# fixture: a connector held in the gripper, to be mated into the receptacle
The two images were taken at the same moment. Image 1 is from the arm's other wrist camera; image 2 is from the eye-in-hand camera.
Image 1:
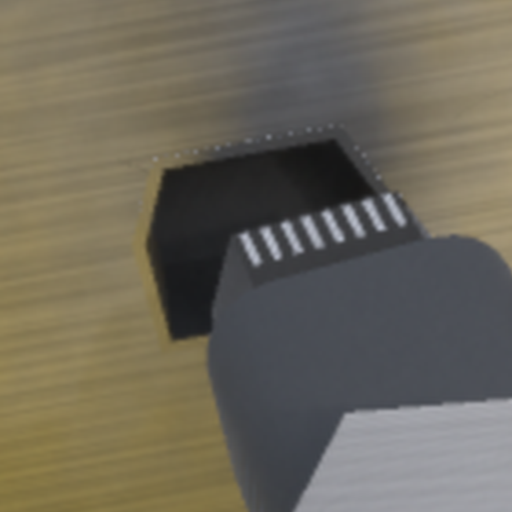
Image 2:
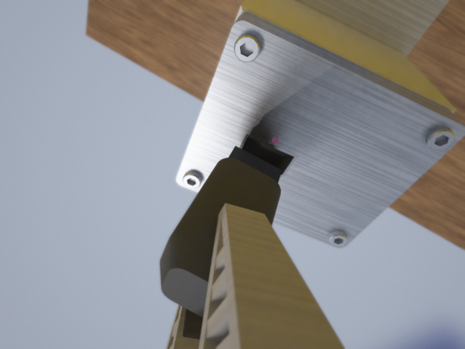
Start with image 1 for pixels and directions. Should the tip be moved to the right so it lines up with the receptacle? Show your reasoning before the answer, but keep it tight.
Tip at (329, 294), receptacle at (268, 240)
Gap along the axis ≈ 7.6 mm
Pushed straight in, it lands at (316, 229)
Its miss has a component of 49.7 px to the right
Scale that way ≈ 14.75 px/mm
Offset = 49.7 / 14.75 = 3.4 mm
Answer: no

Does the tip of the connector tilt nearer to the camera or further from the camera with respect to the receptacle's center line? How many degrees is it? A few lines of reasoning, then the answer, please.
Tip at (329, 294)
10 mm back along its center line: (372, 382)
If it were straight, that would be at (347, 387)
The difference has a component of 0.1 px nearer to the camera
At about 13.2 px/mm, that's 0.1 / 13.2 = 0.0 mm
Its tail end leans asin(0.0 / 10) = 0° that way
Answer: 0 degrees
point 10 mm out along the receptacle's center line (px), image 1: (282, 327)
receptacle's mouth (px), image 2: (262, 161)
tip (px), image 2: (250, 172)
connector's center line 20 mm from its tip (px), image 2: (231, 213)
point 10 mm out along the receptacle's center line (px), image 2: (260, 180)
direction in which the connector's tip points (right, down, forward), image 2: [0.29, -0.54, 0.79]
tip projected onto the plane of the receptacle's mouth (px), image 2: (252, 158)
